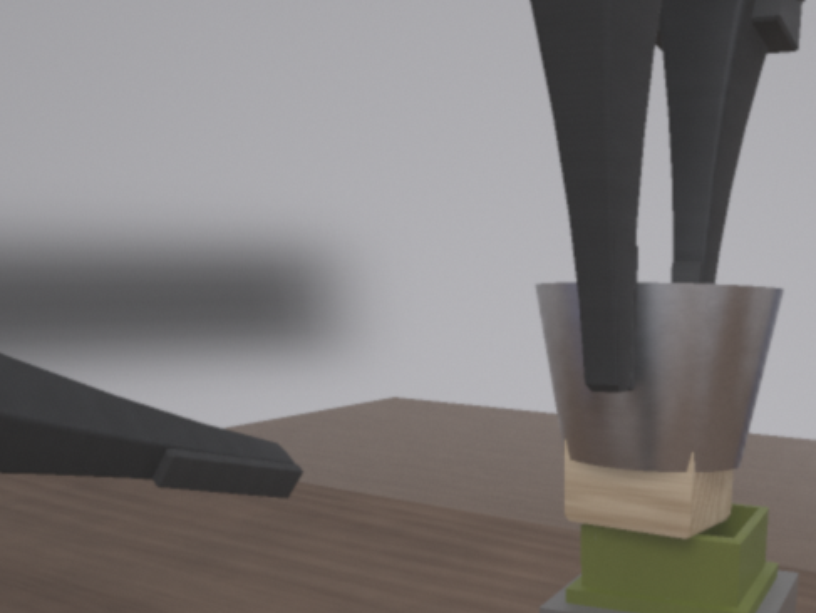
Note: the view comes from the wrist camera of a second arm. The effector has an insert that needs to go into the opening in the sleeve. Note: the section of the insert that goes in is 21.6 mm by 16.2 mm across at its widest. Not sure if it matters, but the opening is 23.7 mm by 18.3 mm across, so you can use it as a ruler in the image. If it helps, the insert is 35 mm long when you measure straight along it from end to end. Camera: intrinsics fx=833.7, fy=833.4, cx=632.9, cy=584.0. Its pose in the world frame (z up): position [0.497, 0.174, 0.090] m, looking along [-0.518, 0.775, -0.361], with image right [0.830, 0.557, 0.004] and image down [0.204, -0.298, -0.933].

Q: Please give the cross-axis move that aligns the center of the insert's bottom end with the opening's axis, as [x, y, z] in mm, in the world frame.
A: [0.9, 7.7, 0.0]
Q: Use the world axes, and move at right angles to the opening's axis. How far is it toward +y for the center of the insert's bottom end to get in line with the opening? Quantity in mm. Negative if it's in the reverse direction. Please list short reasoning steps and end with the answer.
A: Move to the right ≈ 4.8 mm, along [0.85, 0.52, 0.00]
Move further from the camera ≈ 6.1 mm, along [-0.52, 0.85, 0.00]
y: 4.8 × 0.52 + 6.1 × 0.85 = 7.7 mm
=> 7.7
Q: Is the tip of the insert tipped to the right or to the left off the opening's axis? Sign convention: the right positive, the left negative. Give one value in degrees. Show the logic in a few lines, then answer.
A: Tip at (648,520)
30 mm back along its center line: (655,324)
If it were straight, that would be at (650,324)
The difference has a component of 4.1 px to the right
At about 6.73 px/mm, that's 4.1 / 6.73 = 0.6 mm
Its rear end leans asin(0.6 / 30) = 1° that way, so its tip points to the left
=> -1
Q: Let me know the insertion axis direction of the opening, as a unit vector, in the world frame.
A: [0.00, 0.00, -1.00]
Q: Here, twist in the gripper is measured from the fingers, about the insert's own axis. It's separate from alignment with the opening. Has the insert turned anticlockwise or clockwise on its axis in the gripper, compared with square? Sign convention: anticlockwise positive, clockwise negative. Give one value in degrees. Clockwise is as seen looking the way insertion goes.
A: -8
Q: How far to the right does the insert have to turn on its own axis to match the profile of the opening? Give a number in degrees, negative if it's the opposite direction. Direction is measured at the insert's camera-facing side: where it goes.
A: 8
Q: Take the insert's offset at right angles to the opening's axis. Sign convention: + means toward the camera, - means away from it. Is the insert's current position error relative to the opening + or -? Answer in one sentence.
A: The error is +.
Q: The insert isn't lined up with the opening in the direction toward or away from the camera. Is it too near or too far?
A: Too near
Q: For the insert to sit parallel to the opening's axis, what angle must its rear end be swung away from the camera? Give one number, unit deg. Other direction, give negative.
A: -4
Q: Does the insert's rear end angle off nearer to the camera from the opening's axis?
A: No
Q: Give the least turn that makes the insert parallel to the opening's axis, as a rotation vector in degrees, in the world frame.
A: [4, 1, 0]
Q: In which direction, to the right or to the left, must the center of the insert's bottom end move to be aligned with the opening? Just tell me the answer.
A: Right
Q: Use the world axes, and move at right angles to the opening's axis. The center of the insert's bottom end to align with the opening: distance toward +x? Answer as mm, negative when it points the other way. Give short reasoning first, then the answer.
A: Move to the right ≈ 4.8 mm, along [0.85, 0.52, 0.00]
Move further from the camera ≈ 6.1 mm, along [-0.52, 0.85, 0.00]
x: 4.8 × 0.85 + 6.1 × -0.52 = 0.9 mm
=> 0.9
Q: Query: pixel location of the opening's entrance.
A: (677,514)
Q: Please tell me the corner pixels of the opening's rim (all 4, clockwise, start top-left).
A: (591,522), (630,494), (759,507), (733,538)
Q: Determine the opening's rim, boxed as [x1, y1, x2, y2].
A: [591, 494, 759, 538]
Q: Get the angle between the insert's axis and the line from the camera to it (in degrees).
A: 77
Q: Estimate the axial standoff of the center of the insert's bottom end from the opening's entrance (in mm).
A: 0.8
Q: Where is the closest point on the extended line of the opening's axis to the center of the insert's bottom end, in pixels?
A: (678,510)
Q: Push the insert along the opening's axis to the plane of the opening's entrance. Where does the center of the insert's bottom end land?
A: (648,524)
